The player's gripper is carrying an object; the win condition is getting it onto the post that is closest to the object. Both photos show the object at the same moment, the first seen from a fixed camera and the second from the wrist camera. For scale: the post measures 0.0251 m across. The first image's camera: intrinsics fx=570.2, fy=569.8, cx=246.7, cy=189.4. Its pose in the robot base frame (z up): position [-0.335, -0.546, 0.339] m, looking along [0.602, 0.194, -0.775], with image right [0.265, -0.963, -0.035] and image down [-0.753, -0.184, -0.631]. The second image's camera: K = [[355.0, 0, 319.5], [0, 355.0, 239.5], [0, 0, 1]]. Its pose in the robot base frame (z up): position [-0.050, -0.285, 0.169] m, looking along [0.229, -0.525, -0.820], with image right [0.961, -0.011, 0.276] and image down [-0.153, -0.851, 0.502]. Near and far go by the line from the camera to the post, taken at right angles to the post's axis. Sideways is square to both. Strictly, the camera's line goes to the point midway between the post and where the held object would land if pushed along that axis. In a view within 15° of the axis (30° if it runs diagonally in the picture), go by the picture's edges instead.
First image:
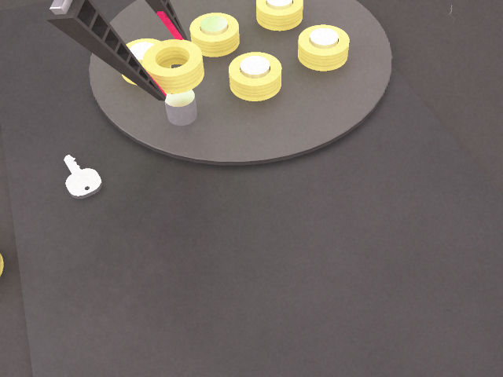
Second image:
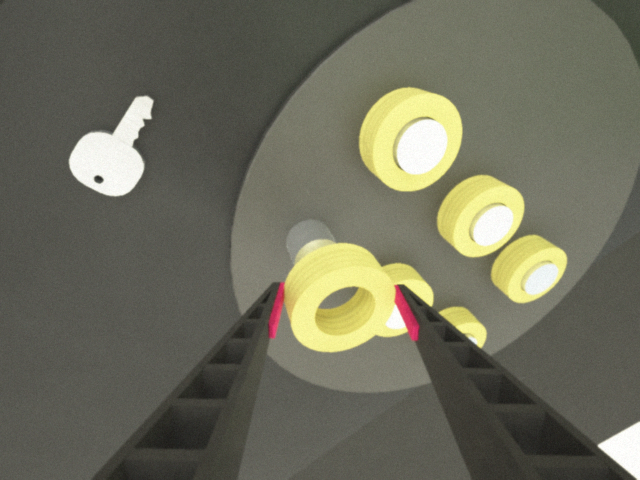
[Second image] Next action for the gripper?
It's lined up and straight, so slide it straight on.
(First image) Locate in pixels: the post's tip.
[179, 96]
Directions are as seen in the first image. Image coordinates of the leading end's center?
[175, 75]
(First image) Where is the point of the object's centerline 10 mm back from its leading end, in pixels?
[173, 64]
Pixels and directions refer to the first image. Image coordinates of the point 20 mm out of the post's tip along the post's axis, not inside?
[176, 77]
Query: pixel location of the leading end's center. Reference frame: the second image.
[332, 286]
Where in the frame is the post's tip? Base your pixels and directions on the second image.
[318, 260]
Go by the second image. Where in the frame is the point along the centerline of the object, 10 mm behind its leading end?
[339, 300]
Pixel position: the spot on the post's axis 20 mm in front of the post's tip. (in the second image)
[330, 284]
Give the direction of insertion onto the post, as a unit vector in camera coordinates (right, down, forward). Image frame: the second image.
[-0.28, -0.50, 0.82]
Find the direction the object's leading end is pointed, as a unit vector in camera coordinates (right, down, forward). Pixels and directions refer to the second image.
[-0.28, -0.50, 0.82]
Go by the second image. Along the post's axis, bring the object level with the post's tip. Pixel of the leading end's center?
[319, 259]
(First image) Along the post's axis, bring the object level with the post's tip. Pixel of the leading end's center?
[178, 96]
